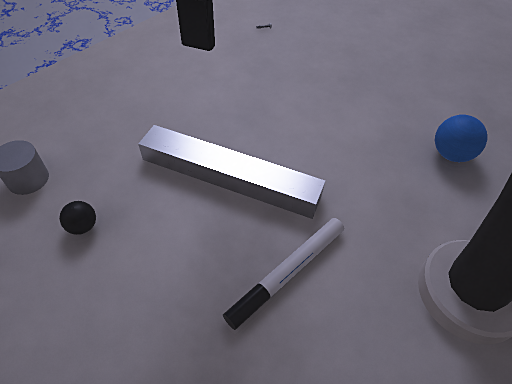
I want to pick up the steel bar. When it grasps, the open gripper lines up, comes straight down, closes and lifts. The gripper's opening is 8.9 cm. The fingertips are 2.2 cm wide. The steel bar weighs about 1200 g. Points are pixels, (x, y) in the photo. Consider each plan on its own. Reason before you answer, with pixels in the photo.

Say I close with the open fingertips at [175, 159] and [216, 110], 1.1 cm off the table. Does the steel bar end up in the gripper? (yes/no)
Way in: a finger hits the steel bar at [163, 147].
Answer: no

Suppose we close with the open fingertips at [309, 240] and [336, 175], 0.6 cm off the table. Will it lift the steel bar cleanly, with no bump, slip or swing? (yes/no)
Way in: a finger hits the marker at [312, 244].
Answer: no

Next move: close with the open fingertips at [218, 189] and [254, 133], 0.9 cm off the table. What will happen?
Way in: clear.
The fingers overlap it by 1.6 cm from their tips.
Width at the pads: 3.1 cm
Once gripped, the pads press on it head-on.
Weight: about 1200 g
Center of mass: [229, 169], 0.1 cm horizontally from the middle of where it's gripped
The pads can hold that.
Answer: It's held firmly, and lifts cleanly.
